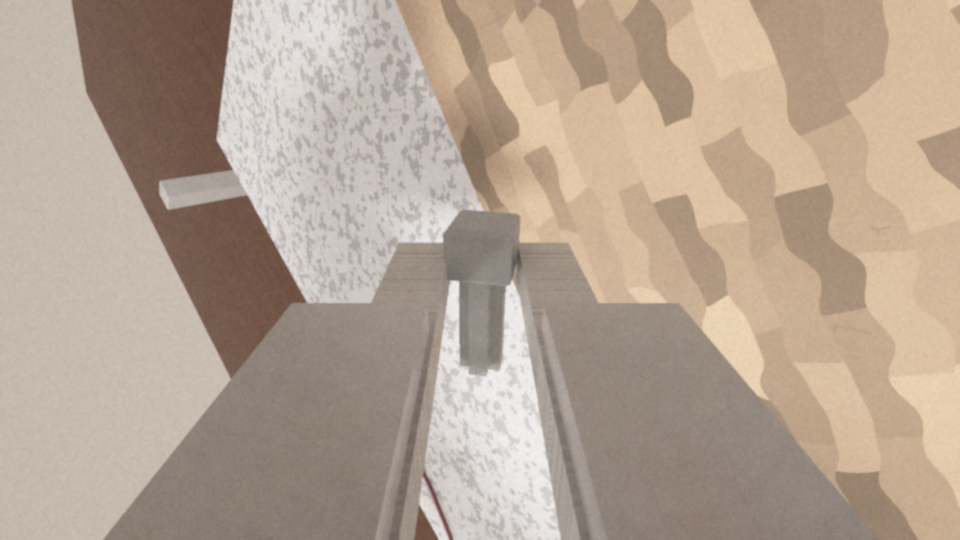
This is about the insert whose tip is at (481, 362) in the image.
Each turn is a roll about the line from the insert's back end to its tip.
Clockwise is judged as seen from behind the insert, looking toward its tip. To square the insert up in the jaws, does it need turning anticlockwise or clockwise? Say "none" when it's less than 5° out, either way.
anticlockwise
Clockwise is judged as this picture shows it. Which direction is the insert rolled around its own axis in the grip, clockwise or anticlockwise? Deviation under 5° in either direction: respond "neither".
clockwise
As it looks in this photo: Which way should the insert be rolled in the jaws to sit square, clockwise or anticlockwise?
anticlockwise
